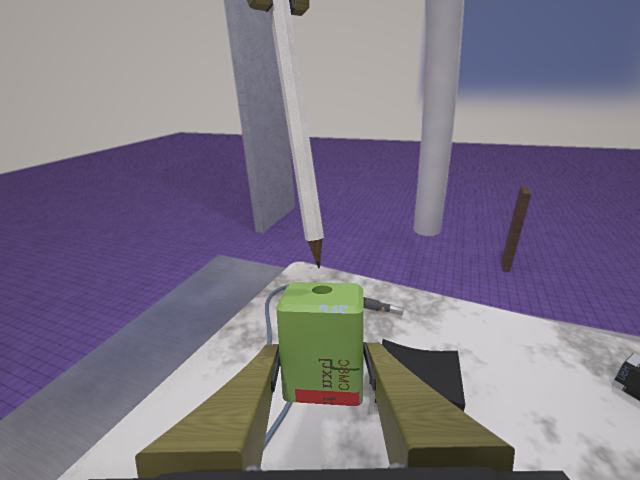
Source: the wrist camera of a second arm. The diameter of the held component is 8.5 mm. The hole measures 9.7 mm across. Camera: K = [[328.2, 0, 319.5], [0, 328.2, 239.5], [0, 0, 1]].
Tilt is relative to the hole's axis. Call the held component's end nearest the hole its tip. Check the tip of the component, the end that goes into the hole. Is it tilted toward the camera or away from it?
Toward the camera
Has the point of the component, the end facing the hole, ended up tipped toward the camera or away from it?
Toward the camera
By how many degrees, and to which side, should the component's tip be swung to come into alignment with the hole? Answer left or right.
6.7 degrees, left
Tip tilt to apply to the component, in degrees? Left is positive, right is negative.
+6.7°
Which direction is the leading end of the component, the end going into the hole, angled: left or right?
right
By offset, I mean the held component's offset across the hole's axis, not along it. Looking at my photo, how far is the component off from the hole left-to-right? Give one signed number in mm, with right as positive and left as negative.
-1.1 mm
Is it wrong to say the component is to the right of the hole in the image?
Yes
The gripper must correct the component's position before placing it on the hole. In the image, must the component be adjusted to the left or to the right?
To the right
